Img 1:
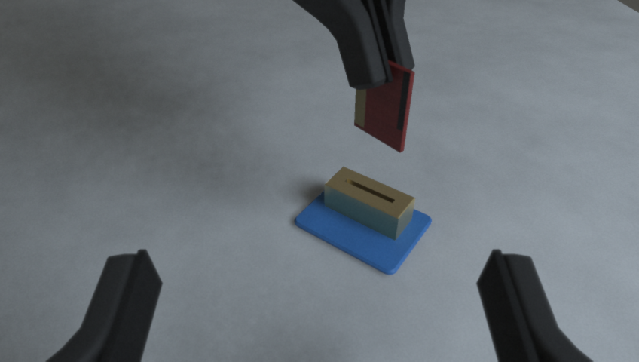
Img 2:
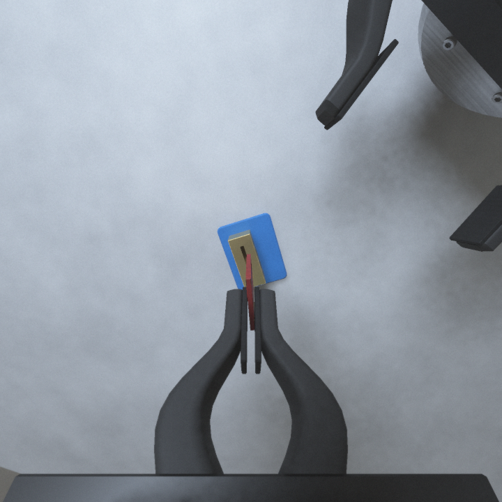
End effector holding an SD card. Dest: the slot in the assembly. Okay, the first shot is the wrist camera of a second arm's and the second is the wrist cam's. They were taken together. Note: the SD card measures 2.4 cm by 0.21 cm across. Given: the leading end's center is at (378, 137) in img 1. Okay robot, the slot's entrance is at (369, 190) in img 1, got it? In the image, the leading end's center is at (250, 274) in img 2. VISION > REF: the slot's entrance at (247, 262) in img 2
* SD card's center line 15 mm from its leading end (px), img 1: (381, 104)
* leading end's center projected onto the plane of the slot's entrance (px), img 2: (250, 256)

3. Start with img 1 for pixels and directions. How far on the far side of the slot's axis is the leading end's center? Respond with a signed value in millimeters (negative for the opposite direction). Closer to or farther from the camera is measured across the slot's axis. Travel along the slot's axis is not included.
-4.7

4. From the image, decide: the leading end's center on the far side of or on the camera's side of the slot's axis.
camera's side

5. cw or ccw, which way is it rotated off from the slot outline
cw
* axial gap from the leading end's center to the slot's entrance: 31.7 mm
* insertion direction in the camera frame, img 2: [0.00, -0.29, 0.96]
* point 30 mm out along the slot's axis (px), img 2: (246, 281)

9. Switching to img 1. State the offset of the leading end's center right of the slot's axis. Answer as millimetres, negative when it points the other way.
+1.7

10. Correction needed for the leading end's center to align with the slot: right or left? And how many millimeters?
1.7 mm left
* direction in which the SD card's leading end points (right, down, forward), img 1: [0.01, 0.75, 0.66]

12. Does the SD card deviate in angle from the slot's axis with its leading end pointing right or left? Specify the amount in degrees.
0°

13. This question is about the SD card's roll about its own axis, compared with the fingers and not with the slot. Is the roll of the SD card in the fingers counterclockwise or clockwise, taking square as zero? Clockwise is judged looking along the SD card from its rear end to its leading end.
counterclockwise
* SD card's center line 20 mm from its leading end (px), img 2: (250, 292)
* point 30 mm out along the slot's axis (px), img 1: (373, 134)
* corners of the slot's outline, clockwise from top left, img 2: (240, 246), (243, 245), (254, 278), (251, 279)
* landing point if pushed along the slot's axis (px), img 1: (372, 198)

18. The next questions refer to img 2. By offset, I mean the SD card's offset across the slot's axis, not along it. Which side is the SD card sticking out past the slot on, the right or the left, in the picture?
right

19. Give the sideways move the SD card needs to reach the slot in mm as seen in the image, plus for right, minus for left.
-2.0 mm
